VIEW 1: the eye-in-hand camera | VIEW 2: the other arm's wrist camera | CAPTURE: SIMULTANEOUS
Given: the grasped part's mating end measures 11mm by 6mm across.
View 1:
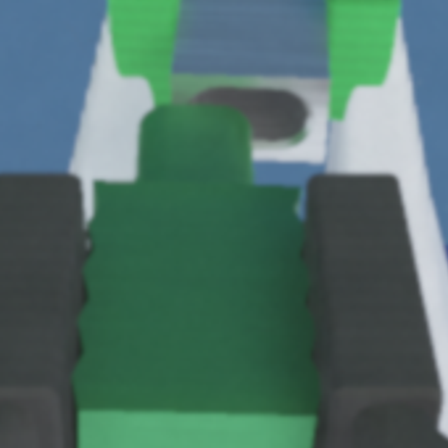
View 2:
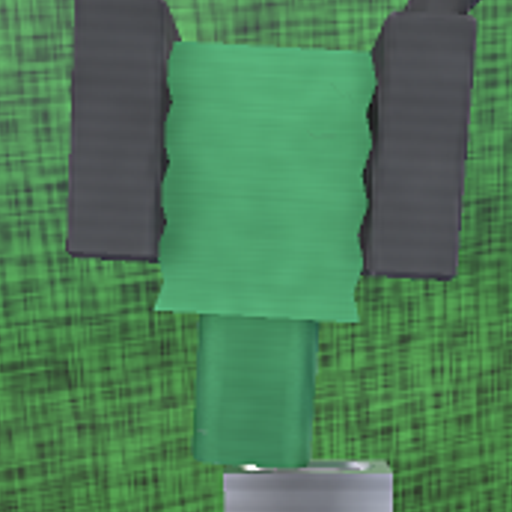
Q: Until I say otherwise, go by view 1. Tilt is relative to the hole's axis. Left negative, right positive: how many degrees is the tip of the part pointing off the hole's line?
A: -4°
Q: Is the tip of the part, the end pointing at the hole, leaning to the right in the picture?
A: No
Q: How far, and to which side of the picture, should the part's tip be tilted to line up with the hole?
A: 4° to the right
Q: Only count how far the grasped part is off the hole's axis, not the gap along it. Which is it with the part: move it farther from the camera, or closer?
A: Move it closer to the camera, 1.1 mm.
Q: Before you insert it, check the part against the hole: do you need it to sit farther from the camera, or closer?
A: Closer
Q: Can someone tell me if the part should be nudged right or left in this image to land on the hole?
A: It should be nudged right.
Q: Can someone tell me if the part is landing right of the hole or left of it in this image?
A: It's landing left of it.
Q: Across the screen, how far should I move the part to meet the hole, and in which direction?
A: 5.2 mm to the right
